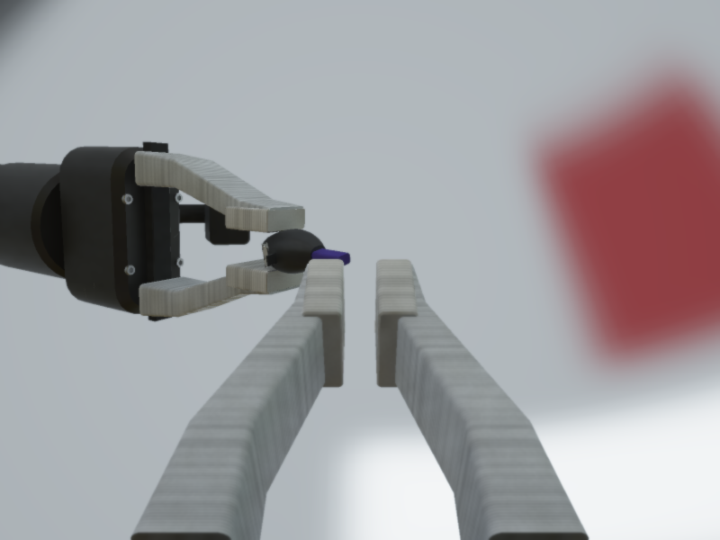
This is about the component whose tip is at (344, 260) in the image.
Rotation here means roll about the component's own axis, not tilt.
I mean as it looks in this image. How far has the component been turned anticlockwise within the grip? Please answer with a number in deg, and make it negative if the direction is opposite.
+11

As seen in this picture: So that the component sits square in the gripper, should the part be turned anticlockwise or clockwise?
clockwise

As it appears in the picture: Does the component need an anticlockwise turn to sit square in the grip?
no
